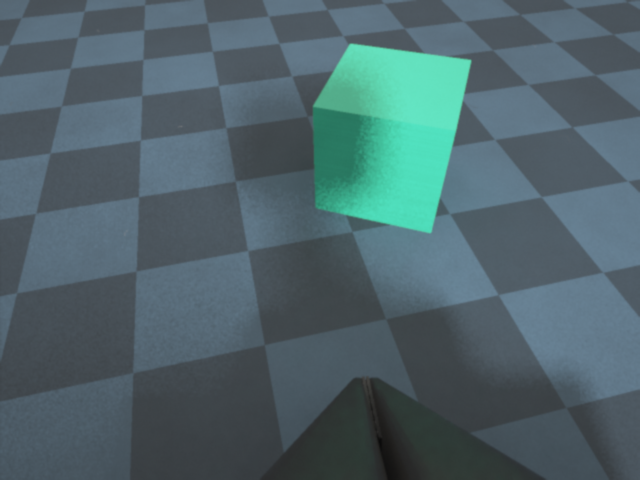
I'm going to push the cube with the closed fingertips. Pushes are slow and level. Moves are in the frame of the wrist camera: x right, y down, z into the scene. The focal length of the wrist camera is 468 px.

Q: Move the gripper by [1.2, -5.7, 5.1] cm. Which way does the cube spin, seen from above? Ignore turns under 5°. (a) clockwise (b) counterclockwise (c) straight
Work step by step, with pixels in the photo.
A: The push goes from [365, 410] to [386, 189].
In the photo, it goes mostly up.
The center of mass is at [390, 137]. Projected to the push's height, it's at [386, 167].
The push's line passes through the center of mass.
Pushing up, through the center of mass, slides it with almost no turn.
Answer: c
